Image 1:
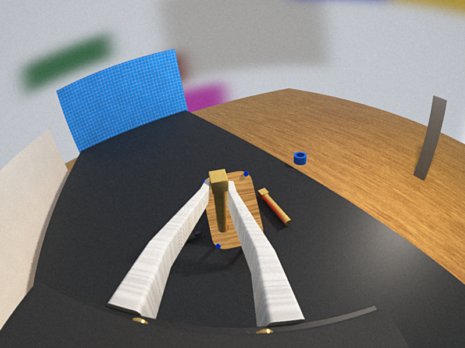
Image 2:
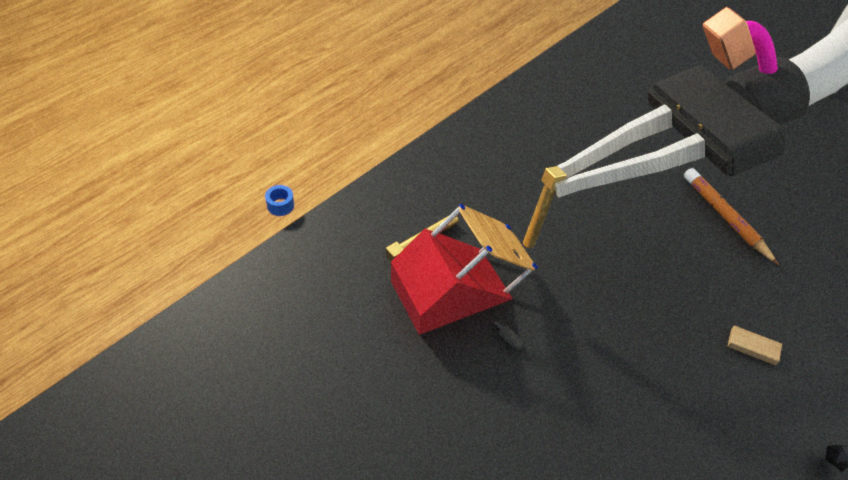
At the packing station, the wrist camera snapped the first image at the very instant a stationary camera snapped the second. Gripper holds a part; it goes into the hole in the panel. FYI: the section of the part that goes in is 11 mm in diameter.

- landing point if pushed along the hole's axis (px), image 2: (517, 254)
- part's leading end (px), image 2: (528, 243)
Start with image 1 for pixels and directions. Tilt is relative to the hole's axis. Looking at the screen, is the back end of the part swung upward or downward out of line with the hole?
upward
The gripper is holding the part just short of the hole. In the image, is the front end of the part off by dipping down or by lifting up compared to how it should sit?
down
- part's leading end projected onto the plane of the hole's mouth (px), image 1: (223, 227)
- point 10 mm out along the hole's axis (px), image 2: (525, 246)
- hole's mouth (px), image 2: (517, 253)
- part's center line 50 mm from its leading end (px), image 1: (220, 201)
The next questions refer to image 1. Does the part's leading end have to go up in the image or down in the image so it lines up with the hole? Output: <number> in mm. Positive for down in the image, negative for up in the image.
-0.4
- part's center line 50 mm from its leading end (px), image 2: (544, 202)
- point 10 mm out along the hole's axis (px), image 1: (222, 227)
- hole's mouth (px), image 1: (223, 227)
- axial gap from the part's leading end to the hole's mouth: 14.4 mm
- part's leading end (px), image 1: (222, 228)
